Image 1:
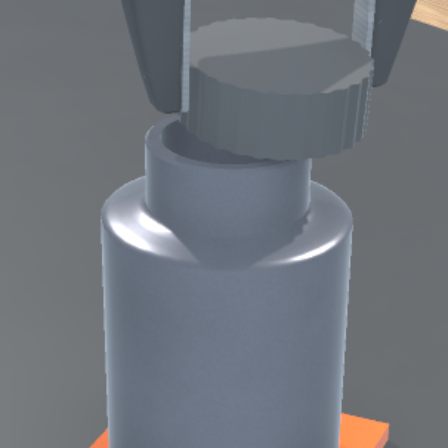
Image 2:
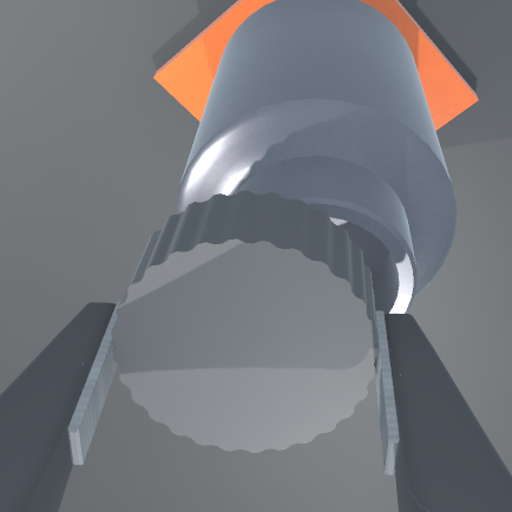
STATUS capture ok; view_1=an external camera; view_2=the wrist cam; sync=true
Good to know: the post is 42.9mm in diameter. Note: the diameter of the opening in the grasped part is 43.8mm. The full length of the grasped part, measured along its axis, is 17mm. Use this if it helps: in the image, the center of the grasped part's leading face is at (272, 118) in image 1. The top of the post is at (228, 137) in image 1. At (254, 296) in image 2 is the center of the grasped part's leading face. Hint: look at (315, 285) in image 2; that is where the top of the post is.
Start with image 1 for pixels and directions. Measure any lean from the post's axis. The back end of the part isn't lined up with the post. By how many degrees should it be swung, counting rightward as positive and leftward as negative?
-3°
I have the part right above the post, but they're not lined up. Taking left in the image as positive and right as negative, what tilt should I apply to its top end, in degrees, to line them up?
3°
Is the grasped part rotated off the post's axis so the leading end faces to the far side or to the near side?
far side
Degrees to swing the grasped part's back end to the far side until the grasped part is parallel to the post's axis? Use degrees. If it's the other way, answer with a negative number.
4
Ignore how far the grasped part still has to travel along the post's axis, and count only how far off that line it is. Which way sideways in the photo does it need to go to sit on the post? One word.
left
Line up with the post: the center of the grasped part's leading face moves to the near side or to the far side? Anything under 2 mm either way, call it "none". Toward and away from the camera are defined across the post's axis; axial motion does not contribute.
near side
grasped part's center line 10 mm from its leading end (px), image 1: (275, 81)
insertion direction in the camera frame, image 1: [-0.05, 0.84, 0.54]
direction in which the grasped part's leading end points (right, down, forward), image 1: [-0.10, 0.80, 0.59]
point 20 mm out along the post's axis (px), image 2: (314, 356)
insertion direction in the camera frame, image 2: [0.00, -0.46, 0.89]
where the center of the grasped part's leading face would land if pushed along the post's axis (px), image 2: (255, 284)
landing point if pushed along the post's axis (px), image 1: (272, 131)
